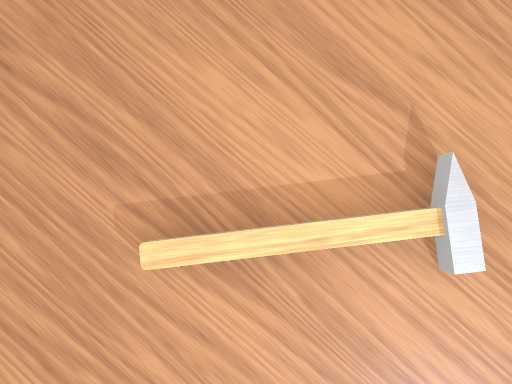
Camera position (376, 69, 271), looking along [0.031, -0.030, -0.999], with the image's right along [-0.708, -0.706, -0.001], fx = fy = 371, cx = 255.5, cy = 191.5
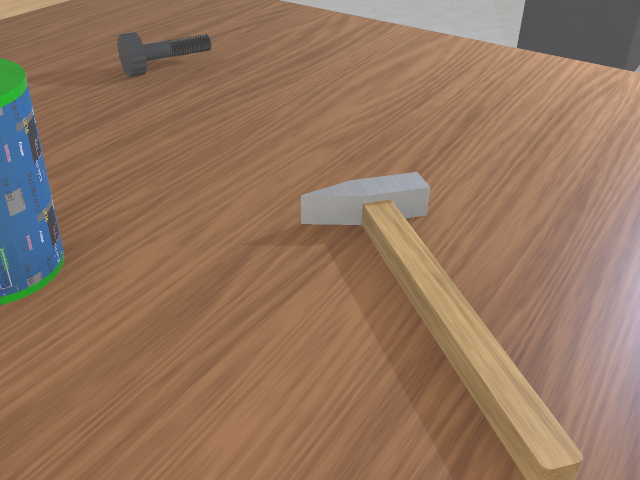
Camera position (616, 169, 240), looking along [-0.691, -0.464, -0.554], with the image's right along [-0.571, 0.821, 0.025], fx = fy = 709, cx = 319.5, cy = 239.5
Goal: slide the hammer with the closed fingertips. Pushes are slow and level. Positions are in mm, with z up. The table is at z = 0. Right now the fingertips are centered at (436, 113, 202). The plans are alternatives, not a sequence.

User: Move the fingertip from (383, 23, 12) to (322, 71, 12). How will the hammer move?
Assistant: It slides, and turns counterclockwise by about 25° (seen from above).

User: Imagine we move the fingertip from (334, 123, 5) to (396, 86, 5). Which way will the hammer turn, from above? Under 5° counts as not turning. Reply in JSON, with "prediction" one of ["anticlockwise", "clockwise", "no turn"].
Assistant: {"prediction": "clockwise"}

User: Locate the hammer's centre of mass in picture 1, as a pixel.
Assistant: (431, 225)

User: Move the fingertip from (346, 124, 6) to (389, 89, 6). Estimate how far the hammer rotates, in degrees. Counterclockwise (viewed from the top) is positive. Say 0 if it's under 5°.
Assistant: -19

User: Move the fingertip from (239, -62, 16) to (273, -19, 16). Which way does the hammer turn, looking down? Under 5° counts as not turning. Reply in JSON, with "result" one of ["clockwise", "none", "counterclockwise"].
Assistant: {"result": "none"}
